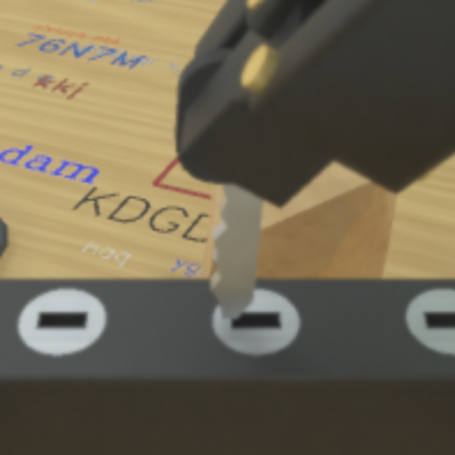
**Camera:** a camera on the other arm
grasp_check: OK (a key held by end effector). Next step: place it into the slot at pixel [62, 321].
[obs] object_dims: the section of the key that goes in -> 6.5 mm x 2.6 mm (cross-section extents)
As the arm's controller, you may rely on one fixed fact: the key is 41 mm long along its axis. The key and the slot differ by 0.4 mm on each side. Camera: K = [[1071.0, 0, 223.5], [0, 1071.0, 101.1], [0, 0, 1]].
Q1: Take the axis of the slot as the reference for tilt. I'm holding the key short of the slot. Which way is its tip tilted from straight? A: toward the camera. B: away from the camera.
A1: A
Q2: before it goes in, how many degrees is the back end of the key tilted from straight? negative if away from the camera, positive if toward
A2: -8°
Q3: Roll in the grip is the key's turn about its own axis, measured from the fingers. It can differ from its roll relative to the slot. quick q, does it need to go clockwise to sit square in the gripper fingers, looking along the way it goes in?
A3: yes
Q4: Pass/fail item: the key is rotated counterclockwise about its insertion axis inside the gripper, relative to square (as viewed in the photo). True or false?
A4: True
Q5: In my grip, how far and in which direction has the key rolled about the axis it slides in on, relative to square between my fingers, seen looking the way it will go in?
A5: 7° counterclockwise
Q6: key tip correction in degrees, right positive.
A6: 5
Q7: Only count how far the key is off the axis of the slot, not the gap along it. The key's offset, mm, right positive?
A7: 24 mm
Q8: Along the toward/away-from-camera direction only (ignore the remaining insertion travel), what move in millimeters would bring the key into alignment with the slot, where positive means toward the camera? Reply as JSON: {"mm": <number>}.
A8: {"mm": -3}
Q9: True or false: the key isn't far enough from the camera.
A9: True
